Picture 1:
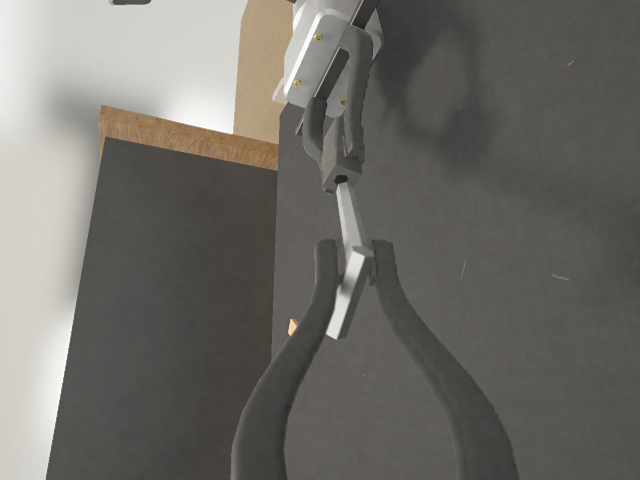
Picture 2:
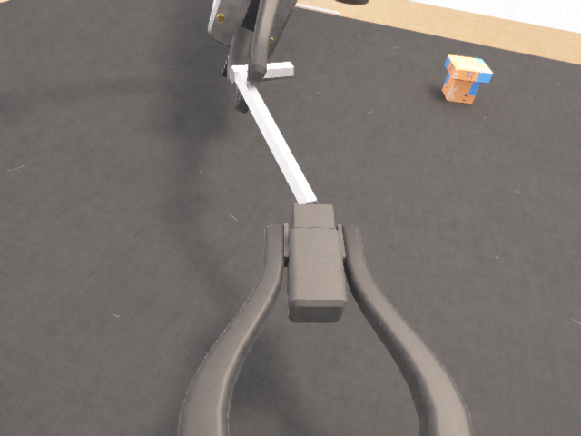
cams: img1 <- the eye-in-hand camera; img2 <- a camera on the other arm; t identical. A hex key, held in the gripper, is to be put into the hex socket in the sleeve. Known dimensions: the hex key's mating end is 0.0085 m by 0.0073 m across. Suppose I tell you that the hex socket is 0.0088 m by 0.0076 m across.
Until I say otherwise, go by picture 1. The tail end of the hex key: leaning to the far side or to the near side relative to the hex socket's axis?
near side
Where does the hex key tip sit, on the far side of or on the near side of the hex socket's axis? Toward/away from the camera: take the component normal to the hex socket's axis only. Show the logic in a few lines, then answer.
Picture 1: tip at (344,189), hex socket at (342,180)
Picture 2: tip at (310,206), hex socket at (311,215)
Let g be the gap along the axis, d the offset away from picture 1's camera, and s the offset to the right in picture 1
s ≈ 1.4 mm
In picture 1 it looks 4.3 mm out along the axis: 0.65 g + 0.76 d = 4.3
In picture 2 it looks 3.7 mm out along the axis: 0.81 g - 0.32 d - 0.49 s = 3.7
Solving: g = 5.7 mm, d = 0.8 mm
So: far side
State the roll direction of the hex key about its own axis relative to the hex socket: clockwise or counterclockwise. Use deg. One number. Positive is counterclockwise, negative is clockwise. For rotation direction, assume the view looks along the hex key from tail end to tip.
10
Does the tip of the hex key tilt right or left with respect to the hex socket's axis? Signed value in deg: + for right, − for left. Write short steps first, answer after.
Tip at (344,189)
50 mm back along its center line: (351,226)
If it were straight, that would be at (342,267)
The difference has a component of 8.0 px right
At about 2.42 px/mm, that's 8.0 / 2.42 = 3.3 mm
Its tail end leans asin(3.3 / 50) = 4° that way, so its tip points left
So: -4
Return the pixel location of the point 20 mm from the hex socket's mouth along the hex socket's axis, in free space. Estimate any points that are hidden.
(341,208)
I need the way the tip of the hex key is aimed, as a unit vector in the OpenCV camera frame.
[-0.01, -0.40, 0.92]
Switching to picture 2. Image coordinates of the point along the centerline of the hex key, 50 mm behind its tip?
(264,120)
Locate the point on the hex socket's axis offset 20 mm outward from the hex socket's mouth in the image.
(308,178)
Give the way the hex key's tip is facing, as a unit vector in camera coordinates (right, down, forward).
[0.41, 0.82, -0.40]
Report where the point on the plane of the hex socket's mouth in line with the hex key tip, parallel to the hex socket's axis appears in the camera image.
(310,217)
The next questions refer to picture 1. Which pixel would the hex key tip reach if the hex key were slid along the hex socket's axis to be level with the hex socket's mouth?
(344,182)
